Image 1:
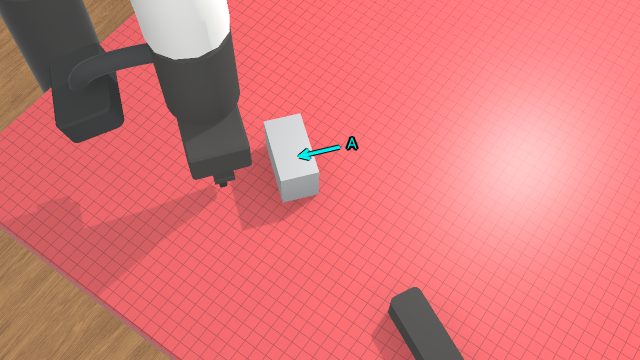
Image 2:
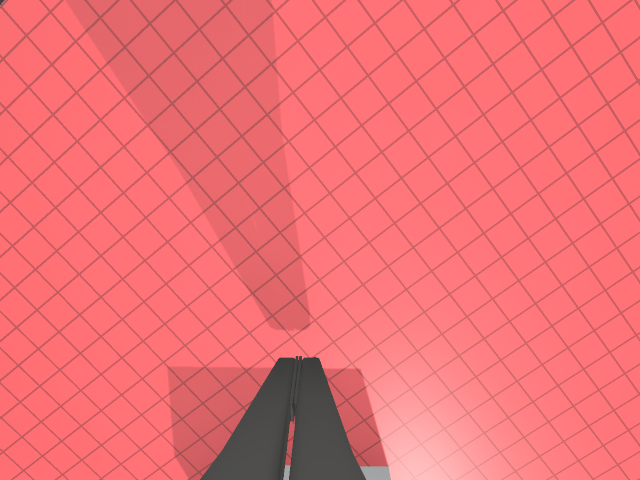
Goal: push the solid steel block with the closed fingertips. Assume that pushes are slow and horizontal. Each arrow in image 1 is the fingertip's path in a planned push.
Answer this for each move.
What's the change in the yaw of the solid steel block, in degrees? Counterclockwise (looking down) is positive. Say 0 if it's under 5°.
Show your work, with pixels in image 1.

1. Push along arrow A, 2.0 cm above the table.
Center of mass: (291, 157)
Path: (338, 147) to (300, 156)
The line of the push goes through the center of mass.
That leaves almost no lever to turn it.
Answer: 0
